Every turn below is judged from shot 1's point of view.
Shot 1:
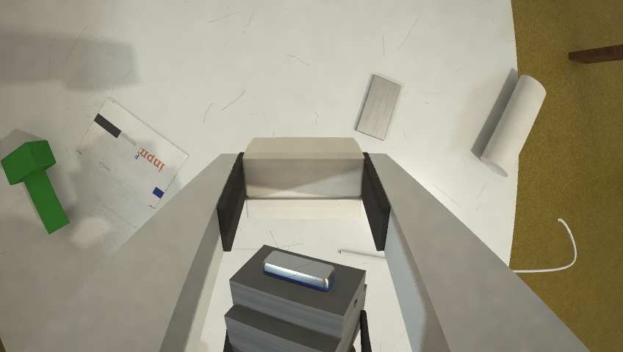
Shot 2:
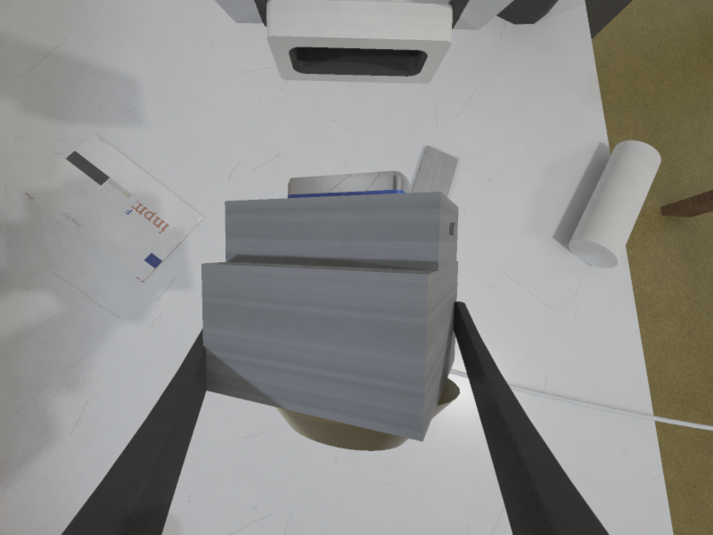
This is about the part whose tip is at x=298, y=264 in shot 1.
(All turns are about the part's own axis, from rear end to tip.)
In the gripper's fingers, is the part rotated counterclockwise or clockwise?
Clockwise
